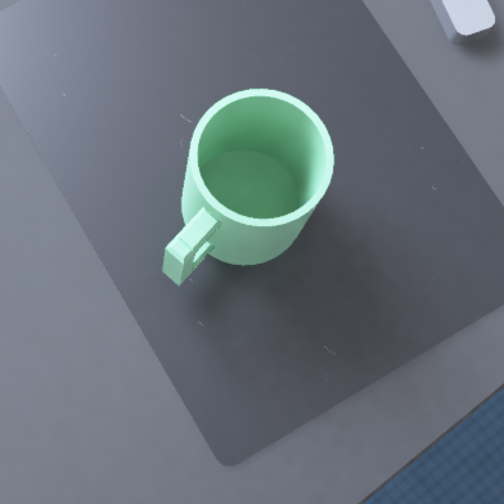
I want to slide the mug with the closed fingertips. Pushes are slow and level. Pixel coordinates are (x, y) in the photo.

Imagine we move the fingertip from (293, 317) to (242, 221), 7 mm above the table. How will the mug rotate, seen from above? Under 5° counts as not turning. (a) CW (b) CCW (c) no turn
c
